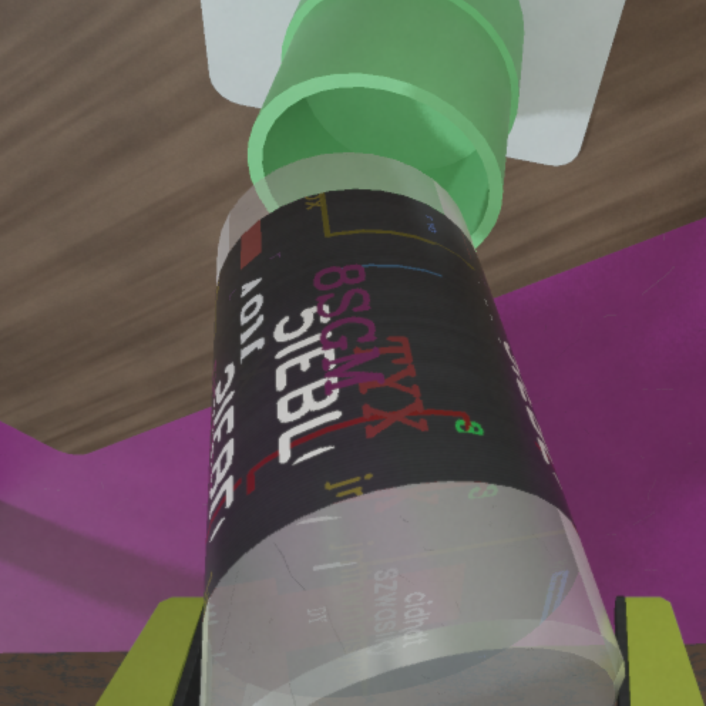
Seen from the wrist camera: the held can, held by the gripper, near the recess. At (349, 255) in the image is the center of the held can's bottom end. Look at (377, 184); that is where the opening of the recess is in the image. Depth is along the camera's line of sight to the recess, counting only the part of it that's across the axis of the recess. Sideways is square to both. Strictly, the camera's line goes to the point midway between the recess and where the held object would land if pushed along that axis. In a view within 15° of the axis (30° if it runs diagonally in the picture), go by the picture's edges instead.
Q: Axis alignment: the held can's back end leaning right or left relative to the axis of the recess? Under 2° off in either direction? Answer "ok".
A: Right
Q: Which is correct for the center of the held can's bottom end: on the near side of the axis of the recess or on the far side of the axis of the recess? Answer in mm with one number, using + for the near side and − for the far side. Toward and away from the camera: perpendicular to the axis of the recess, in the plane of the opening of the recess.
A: 4.5
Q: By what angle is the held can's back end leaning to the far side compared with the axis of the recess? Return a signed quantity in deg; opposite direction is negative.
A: -13
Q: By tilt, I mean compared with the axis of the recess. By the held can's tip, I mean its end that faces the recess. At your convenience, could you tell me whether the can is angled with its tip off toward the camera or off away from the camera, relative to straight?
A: Away
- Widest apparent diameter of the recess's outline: 232 px
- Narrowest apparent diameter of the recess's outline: 169 px
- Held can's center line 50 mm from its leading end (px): (379, 436)
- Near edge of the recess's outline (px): (401, 94)
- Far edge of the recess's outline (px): (358, 258)
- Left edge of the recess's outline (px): (262, 151)
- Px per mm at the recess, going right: 4.5
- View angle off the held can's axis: 36°
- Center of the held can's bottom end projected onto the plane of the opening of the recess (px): (372, 167)
